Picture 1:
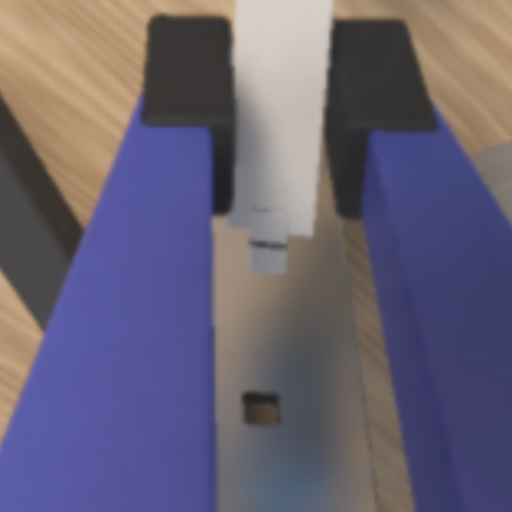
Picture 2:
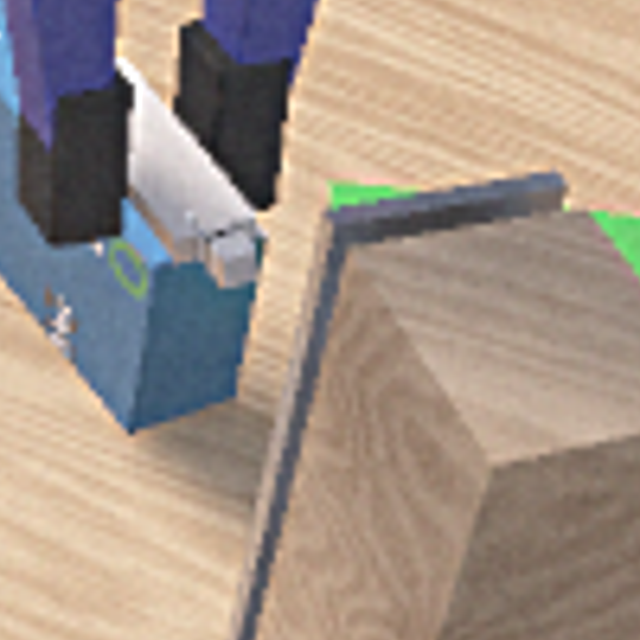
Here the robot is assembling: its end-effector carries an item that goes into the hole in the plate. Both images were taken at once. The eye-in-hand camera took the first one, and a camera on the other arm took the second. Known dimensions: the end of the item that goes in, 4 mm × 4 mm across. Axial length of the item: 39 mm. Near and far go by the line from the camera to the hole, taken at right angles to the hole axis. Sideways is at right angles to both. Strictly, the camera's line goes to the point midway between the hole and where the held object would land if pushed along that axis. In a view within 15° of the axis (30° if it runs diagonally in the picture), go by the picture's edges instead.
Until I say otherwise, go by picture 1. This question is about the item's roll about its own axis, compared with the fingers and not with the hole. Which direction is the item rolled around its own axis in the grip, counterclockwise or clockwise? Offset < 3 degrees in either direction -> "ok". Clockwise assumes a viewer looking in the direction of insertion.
clockwise
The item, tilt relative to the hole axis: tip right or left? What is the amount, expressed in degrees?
1 degree right
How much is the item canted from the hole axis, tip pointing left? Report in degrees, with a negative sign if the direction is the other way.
-1
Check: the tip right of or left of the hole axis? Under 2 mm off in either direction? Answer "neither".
neither
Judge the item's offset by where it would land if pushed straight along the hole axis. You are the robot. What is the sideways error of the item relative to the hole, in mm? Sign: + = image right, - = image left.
-1 mm
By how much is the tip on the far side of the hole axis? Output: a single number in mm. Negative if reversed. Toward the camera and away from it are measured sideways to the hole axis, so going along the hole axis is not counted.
0
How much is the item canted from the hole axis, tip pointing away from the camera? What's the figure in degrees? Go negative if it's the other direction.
-7
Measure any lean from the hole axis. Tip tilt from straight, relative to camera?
7° toward the camera.
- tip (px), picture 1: (268, 260)
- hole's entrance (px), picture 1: (260, 408)
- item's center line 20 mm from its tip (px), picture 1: (277, 111)
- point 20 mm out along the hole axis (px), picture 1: (271, 301)
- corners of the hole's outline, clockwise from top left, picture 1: (241, 391), (278, 392), (280, 425), (242, 424)
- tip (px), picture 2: (240, 269)
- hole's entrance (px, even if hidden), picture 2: (361, 442)
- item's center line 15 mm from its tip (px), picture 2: (178, 191)
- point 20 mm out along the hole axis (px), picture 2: (273, 303)
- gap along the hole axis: 26 mm
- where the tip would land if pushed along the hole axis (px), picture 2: (353, 448)
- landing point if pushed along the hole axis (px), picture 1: (254, 404)
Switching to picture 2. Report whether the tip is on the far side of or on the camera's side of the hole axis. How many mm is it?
0 mm
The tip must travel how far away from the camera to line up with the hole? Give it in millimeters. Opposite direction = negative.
0
